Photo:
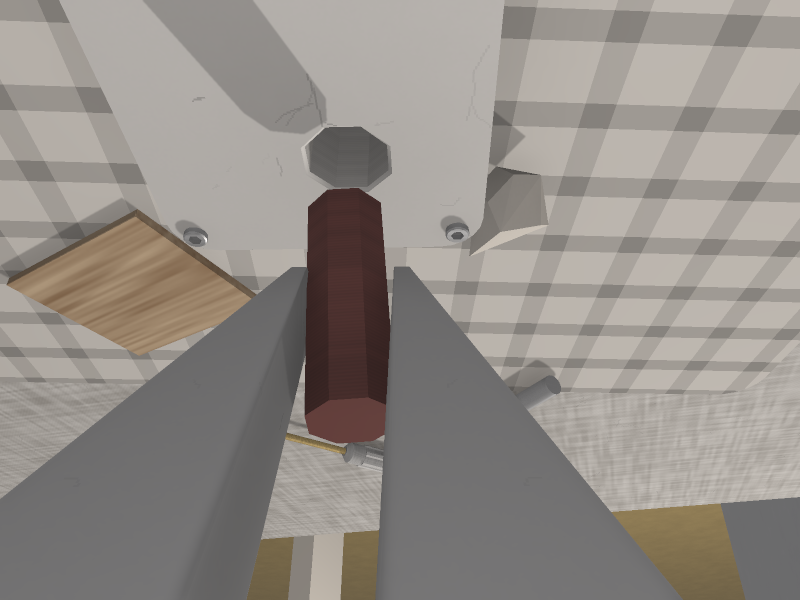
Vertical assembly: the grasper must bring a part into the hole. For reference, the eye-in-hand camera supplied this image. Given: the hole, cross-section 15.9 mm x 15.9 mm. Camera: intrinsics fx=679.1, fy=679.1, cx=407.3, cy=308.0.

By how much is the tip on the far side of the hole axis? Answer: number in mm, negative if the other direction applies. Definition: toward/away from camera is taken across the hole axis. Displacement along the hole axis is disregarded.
4
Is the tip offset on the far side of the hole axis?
Yes
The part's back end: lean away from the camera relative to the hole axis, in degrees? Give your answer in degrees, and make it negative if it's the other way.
-4.0
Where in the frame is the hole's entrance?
(347, 161)
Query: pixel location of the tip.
(345, 215)
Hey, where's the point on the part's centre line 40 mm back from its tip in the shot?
(351, 395)
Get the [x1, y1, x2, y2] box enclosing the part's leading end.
[308, 188, 381, 240]
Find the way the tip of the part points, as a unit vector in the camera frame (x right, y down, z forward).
[-0.08, -0.79, 0.61]
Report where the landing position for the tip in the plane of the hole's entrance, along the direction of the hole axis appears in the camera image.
(348, 177)
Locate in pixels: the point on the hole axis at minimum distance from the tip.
(344, 199)
